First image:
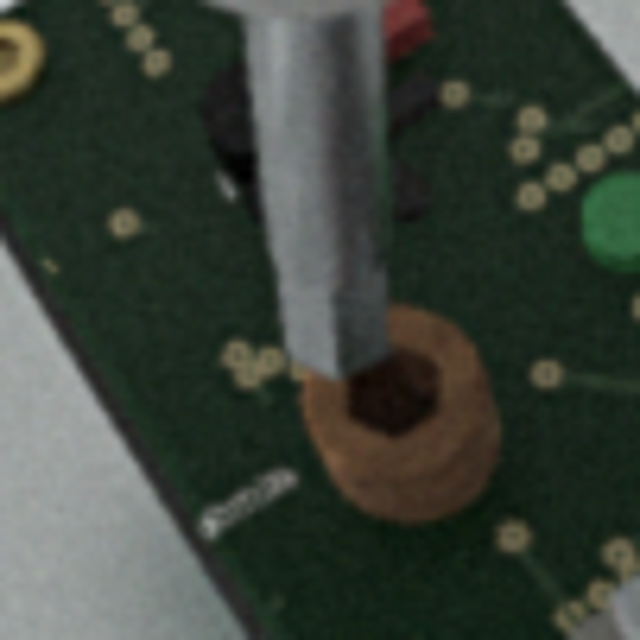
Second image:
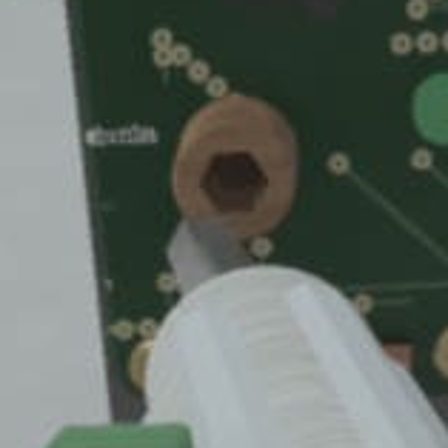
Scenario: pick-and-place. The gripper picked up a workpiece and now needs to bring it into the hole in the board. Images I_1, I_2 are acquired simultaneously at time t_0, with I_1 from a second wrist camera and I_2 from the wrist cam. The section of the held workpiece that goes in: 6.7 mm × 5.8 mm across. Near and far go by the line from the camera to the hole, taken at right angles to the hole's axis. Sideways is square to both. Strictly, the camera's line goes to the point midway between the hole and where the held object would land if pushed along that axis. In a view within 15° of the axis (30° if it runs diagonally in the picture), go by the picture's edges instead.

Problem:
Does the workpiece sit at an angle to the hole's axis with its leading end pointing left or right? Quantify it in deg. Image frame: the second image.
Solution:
9° left
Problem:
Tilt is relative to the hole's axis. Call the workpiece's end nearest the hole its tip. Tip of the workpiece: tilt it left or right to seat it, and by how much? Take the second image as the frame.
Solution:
Right by 9°
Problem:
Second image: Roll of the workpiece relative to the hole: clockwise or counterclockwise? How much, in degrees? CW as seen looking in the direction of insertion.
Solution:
1° clockwise
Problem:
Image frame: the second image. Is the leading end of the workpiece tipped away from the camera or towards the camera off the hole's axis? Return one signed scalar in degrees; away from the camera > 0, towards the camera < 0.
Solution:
7
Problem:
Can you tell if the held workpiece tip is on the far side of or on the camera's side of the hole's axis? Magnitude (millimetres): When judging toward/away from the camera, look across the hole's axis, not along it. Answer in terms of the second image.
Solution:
1.7 mm to the far side
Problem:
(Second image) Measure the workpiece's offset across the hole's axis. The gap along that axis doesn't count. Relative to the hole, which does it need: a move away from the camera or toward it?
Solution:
toward
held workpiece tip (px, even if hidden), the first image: (338, 334)
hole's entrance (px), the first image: (392, 390)
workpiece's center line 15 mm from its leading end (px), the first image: (326, 185)
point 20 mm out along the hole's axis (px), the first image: (343, 265)
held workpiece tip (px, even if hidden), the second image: (203, 247)
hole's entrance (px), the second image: (234, 182)
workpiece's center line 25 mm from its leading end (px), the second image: (237, 324)
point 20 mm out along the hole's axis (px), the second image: (221, 251)
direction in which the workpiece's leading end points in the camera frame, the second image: [-0.15, -0.38, 0.91]
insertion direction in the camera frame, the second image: [0.03, -0.46, 0.89]
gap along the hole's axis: 14.9 mm
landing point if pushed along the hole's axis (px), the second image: (214, 195)
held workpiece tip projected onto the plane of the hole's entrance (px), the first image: (376, 422)
